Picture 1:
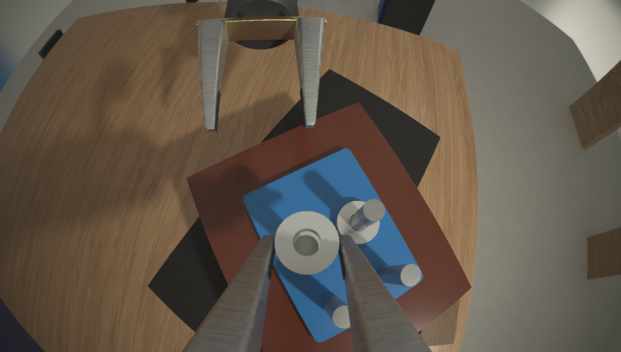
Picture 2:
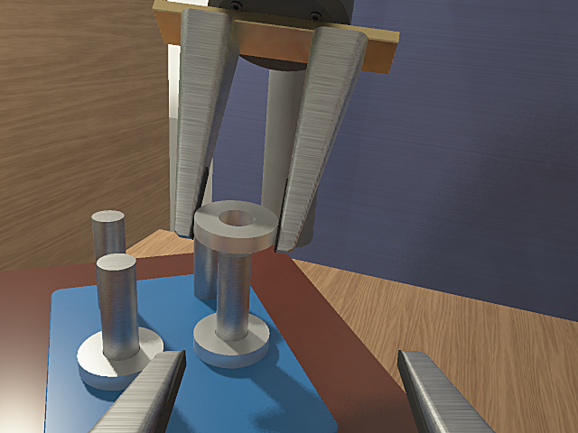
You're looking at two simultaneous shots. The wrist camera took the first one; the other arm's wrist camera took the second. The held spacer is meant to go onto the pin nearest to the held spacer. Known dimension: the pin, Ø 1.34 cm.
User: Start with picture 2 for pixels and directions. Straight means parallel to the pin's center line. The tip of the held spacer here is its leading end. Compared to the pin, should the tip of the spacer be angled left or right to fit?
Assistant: Right.

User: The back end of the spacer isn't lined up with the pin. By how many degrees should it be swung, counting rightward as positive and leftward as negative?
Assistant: -2°

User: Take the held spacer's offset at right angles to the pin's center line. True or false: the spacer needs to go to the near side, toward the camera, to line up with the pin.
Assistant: False

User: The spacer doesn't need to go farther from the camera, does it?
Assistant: Yes, it does.

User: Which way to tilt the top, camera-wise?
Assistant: Away from the camera.

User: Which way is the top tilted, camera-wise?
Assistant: Toward the camera.

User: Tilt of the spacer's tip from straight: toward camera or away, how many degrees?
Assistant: Away, 4°
